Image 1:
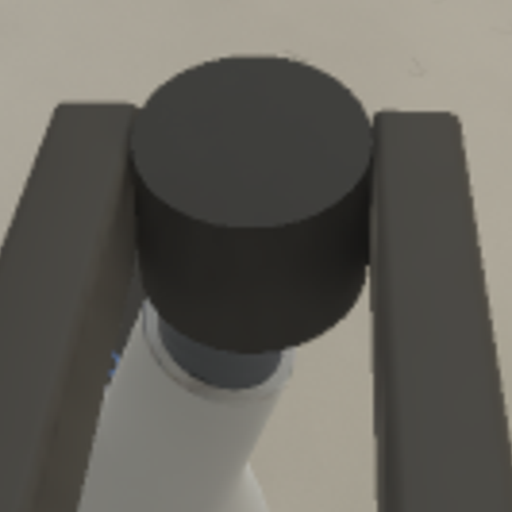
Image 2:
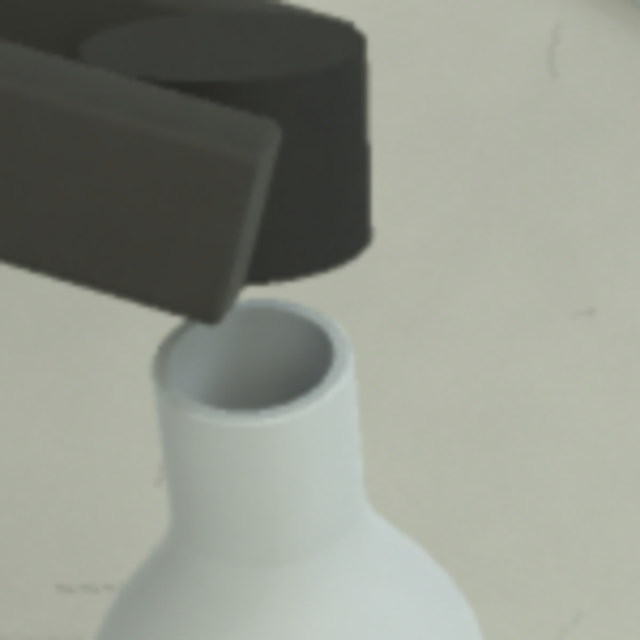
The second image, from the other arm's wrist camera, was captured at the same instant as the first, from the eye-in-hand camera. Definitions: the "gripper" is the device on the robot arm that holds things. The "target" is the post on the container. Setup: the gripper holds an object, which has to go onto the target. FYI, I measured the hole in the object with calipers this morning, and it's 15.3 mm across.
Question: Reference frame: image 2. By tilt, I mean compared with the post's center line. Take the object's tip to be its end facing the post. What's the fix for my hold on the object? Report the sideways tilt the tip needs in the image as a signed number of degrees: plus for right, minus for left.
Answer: 4°
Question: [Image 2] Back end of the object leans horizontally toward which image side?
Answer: Right
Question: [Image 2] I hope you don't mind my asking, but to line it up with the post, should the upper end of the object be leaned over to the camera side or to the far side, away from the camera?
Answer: Camera side
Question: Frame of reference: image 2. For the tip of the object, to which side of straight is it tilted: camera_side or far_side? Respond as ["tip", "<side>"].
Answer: ["tip", "camera_side"]
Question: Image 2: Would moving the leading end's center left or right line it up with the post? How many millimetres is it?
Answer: right, 0.5 mm
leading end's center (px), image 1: (253, 260)
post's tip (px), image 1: (220, 331)
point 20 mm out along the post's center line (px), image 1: (299, 161)
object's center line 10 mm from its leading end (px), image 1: (252, 168)
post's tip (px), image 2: (251, 358)
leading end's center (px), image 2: (231, 244)
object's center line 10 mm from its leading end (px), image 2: (225, 95)
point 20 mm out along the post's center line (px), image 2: (225, 110)
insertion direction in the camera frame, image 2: [0.06, 0.79, 0.61]
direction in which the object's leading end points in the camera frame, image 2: [0.02, 0.95, 0.32]
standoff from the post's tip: 9.3 mm
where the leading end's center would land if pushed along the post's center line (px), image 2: (243, 356)
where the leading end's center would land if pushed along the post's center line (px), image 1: (218, 336)
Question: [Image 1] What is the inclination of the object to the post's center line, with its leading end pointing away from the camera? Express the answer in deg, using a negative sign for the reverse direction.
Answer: 7
